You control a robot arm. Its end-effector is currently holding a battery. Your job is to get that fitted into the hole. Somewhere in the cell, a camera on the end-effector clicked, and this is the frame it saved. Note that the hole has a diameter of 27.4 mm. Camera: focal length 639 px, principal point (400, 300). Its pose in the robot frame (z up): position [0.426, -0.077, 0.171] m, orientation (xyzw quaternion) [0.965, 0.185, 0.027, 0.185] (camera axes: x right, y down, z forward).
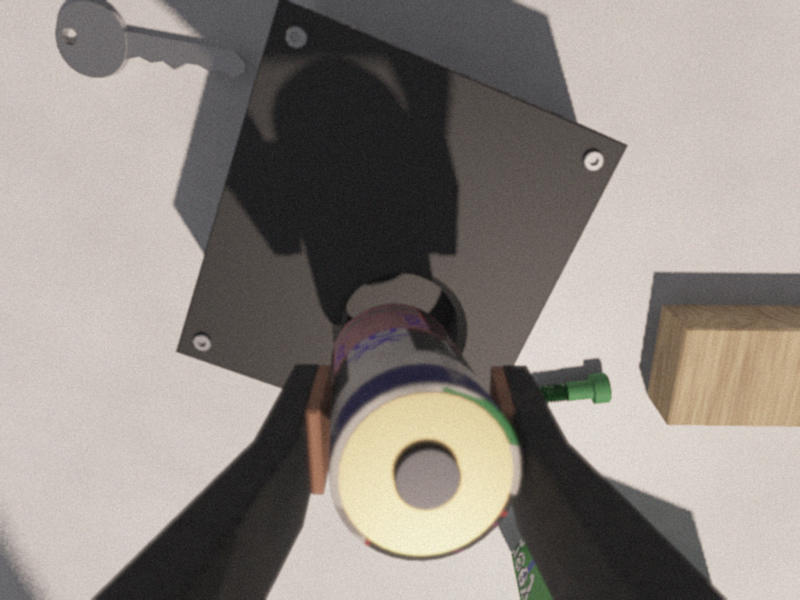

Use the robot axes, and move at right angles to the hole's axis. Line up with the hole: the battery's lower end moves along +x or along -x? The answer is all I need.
+x

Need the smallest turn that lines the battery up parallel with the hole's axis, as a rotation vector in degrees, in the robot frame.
[12, -3, 0]

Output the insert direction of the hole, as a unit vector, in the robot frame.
[0.00, 0.00, -1.00]

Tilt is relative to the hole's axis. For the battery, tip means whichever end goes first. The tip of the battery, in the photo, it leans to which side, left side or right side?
left

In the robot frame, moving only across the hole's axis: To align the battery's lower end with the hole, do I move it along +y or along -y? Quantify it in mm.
1 mm +y

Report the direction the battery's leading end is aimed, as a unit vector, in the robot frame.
[-0.05, -0.20, -0.98]

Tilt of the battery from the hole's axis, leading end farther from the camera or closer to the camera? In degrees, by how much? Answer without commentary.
10 degrees farther

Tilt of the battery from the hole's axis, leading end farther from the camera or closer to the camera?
Farther

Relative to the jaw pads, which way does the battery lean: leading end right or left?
Left
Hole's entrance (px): (399, 332)
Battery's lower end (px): (393, 363)
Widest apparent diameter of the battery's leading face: 124 px
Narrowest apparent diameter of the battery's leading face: 117 px
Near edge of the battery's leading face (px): (394, 302)
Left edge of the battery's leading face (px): (330, 362)
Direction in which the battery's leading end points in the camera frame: [-0.10, -0.20, 0.97]
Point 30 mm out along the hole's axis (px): (397, 398)
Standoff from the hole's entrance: 15 mm
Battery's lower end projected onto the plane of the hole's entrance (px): (394, 333)
